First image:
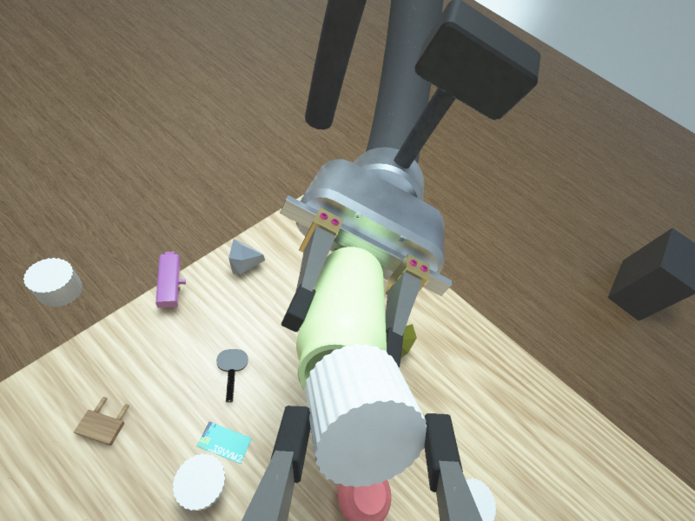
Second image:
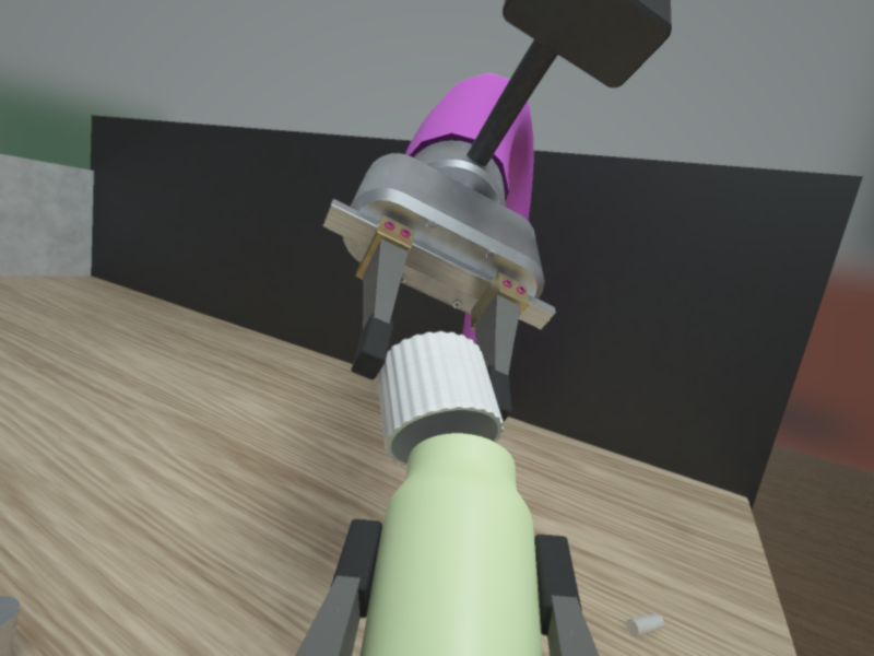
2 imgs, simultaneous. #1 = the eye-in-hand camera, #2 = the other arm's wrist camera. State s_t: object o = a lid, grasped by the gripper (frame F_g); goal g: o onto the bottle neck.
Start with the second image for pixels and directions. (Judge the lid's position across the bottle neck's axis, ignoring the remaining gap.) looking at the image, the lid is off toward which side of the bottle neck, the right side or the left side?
the left side
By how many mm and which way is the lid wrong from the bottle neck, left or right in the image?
6 mm left
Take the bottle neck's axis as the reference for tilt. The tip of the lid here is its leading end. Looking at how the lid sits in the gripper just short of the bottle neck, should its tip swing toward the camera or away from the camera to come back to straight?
Its tip should swing 7° toward the camera.
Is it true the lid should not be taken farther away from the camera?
No
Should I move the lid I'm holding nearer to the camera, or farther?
I should move it farther.
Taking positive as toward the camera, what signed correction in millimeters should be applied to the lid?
-4 mm
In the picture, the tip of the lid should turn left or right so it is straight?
left
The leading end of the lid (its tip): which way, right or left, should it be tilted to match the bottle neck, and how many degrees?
Left, 15°
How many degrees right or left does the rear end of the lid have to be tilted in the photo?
15° right.
